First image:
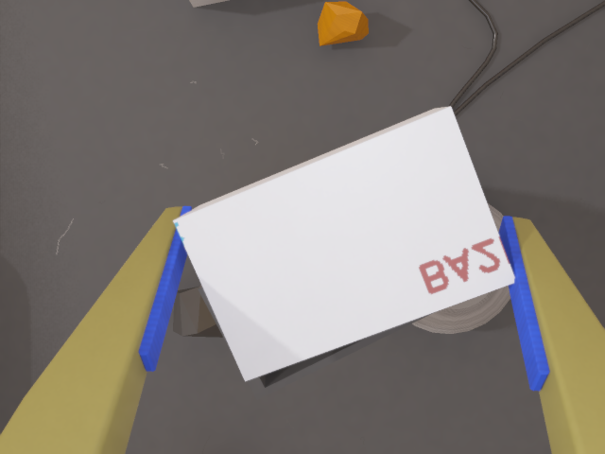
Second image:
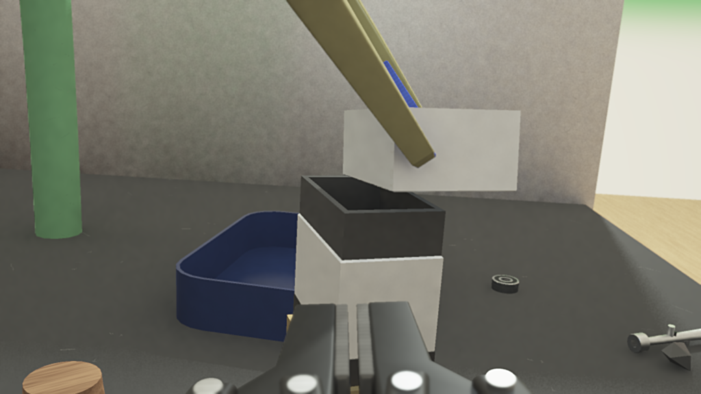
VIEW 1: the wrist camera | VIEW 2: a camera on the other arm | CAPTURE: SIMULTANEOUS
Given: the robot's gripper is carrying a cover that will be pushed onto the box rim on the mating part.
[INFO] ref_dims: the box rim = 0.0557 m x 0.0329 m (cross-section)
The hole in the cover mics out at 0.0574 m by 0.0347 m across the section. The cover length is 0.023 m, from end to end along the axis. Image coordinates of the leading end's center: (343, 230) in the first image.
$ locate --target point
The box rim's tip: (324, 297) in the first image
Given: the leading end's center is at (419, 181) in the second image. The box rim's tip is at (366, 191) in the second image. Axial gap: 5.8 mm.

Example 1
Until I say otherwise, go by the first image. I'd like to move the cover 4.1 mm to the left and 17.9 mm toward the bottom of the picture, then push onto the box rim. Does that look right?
No. Swing the cover's rear end 6.1° to the right and 3.1° toward the top of the picture, pivoting on its leading end. Twist it 4.0° anticlockwise, as seen from its rear end. Then make that move, and push it straight on.

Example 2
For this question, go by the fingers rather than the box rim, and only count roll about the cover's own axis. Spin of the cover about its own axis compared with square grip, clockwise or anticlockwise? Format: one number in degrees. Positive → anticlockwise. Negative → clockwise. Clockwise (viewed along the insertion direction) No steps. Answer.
23.8
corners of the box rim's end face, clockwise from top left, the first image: (197, 289), (394, 191), (449, 305), (256, 400)
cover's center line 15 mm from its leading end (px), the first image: (343, 242)
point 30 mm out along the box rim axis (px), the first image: (334, 330)
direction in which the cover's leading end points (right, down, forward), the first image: [0.07, -0.17, 0.98]
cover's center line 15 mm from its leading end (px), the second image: (421, 136)
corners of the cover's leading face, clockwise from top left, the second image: (342, 174), (439, 174), (516, 191), (392, 192)
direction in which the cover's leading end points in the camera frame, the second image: [-0.02, 0.99, 0.11]
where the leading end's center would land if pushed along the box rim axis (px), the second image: (418, 198)
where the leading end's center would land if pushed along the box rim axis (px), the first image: (341, 227)

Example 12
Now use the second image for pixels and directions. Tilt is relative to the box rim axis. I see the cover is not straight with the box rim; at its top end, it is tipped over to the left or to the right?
It is tipped to the left.

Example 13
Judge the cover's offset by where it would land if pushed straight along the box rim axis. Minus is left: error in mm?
17.5 mm

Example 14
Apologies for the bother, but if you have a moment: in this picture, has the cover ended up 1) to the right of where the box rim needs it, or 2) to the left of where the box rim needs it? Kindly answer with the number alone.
1
